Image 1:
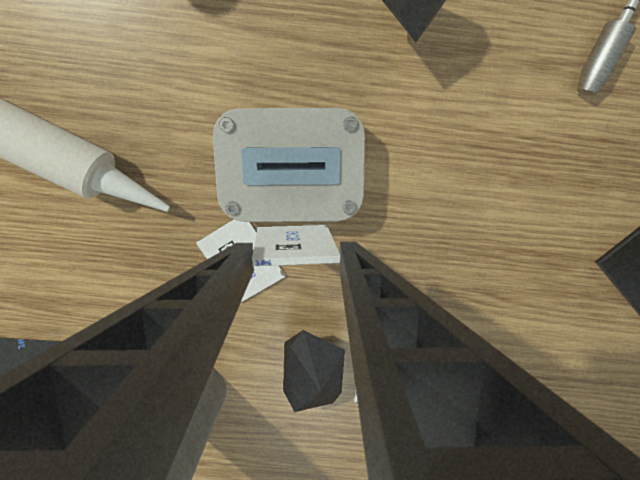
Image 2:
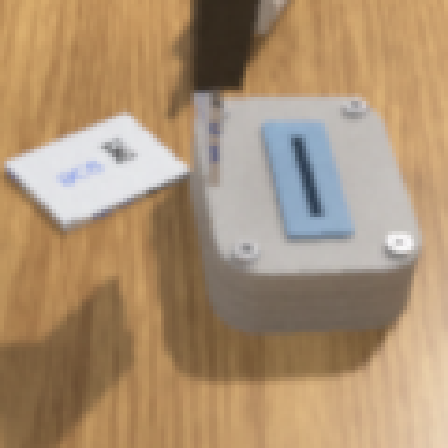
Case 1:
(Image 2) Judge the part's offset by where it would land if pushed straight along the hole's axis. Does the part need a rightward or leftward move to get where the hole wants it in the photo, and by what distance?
Rightward, 20.2 mm
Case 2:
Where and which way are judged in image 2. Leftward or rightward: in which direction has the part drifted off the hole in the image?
Leftward
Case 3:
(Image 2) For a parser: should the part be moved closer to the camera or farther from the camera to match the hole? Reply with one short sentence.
It should be moved farther from the camera.
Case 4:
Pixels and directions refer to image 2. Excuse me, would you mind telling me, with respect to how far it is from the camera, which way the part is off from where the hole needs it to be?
Too near the camera
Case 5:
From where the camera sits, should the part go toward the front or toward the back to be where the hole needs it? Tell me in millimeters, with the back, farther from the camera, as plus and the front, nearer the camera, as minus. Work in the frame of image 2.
+4.9 mm
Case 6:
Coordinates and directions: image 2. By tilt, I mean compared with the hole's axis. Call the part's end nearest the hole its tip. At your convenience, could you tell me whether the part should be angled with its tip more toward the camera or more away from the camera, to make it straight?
Toward
